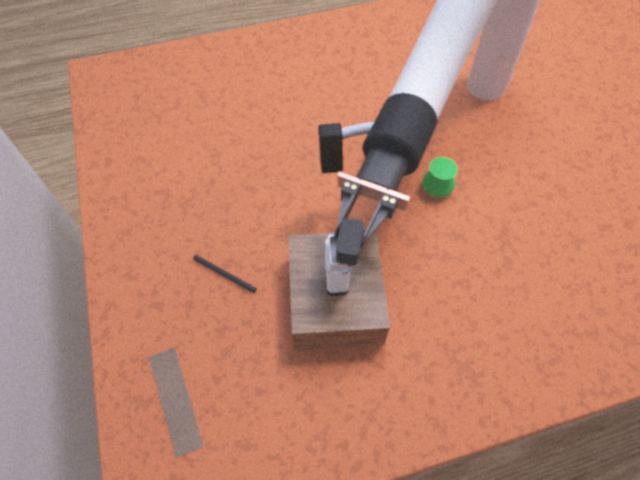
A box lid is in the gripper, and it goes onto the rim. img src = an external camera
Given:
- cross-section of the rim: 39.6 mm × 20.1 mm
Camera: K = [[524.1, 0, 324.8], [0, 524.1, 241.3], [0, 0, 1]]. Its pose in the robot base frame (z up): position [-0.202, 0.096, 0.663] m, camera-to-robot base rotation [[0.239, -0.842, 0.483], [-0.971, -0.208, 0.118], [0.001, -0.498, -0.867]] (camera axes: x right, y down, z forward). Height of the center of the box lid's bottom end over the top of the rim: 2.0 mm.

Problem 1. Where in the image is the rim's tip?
[338, 249]
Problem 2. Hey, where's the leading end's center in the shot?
[349, 247]
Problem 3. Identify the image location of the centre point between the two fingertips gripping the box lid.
[348, 241]
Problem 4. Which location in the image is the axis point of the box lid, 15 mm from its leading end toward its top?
[350, 240]
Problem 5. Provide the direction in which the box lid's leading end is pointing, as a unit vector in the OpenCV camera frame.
[0.01, 0.51, 0.86]
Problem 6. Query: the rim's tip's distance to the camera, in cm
59.5 cm
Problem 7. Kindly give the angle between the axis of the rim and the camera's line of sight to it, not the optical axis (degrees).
29
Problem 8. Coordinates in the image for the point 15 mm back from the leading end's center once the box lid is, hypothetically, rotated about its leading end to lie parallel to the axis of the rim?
[350, 241]
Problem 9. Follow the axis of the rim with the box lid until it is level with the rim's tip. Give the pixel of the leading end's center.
[349, 248]
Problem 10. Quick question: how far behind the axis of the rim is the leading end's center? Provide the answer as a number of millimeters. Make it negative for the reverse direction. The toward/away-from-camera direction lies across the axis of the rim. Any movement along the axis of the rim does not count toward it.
1.7
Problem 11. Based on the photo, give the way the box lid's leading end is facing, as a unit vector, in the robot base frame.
[-0.01, -0.01, -1.00]
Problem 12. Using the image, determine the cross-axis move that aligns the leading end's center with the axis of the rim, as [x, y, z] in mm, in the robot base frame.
[-3.9, 12.5, 0.0]
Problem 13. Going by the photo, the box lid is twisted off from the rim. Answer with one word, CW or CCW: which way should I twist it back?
CCW
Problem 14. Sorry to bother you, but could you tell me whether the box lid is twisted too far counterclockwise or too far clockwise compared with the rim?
Clockwise
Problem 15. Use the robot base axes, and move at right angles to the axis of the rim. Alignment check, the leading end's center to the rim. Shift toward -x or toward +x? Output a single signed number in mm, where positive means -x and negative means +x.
3.9
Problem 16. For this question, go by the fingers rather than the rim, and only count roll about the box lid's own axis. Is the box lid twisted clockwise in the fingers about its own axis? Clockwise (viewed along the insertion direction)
No
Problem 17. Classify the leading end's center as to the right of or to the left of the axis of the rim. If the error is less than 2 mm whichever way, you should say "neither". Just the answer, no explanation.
Right
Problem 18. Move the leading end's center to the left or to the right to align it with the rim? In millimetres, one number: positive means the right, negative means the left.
-13.0
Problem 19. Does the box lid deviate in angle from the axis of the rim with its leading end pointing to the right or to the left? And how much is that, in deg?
0°
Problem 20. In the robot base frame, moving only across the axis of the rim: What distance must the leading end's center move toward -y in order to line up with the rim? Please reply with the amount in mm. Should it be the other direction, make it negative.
-12.5
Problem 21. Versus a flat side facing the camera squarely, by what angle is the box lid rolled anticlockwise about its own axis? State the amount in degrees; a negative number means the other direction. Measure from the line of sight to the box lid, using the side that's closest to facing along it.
-7
